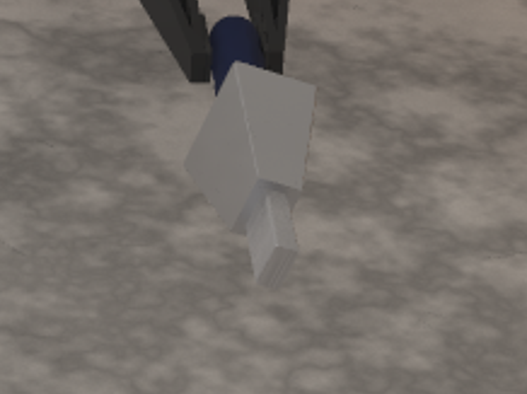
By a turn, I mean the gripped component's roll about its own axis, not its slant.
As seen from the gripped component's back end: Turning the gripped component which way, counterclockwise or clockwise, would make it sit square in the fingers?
Clockwise
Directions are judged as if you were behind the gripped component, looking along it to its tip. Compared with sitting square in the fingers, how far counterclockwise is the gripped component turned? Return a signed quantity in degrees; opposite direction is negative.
21
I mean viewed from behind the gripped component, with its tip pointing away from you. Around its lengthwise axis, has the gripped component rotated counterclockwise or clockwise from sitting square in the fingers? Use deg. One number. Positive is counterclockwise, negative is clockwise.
21
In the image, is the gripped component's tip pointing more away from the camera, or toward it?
Toward
